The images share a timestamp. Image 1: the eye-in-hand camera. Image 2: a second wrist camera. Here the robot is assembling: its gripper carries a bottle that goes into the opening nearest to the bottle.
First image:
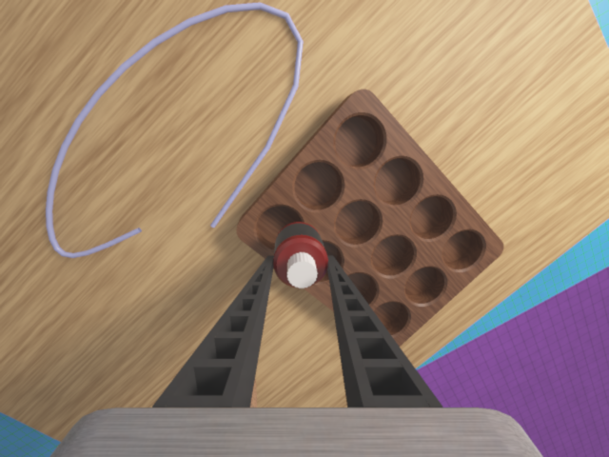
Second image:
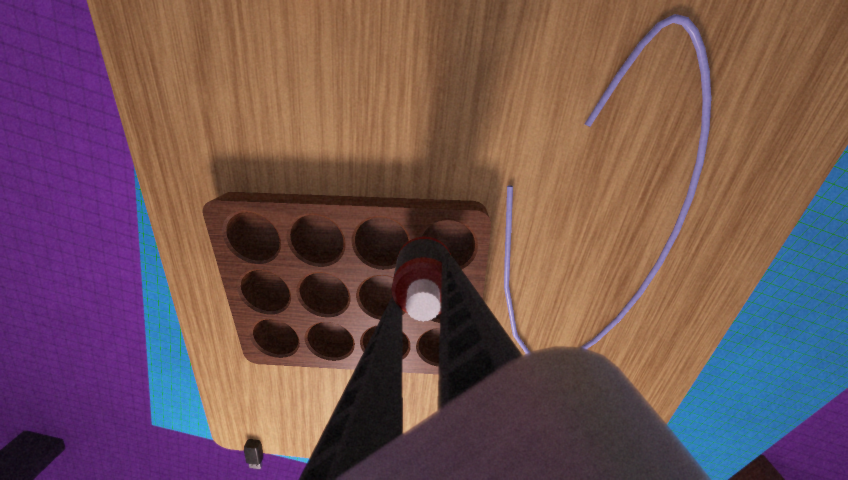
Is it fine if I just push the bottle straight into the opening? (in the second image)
Not yet. Tilt the bottle's back end 2° away from the camera, pivoting on its leading end. Move the bottle 13.9 mm right and 3.6 mm towards the camera. Then push it straight in.
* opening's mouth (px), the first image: (279, 229)
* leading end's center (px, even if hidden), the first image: (298, 243)
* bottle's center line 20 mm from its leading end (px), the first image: (299, 254)
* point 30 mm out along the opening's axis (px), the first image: (281, 243)
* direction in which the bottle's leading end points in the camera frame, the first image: [-0.06, -0.30, 0.95]
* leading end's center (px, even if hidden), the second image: (424, 260)
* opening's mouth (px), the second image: (447, 246)
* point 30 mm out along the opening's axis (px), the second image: (448, 271)
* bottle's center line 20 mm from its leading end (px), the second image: (424, 276)
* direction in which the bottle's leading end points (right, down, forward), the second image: [0.02, -0.40, 0.92]
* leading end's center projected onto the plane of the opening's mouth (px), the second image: (425, 250)
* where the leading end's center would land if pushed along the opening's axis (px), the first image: (296, 237)
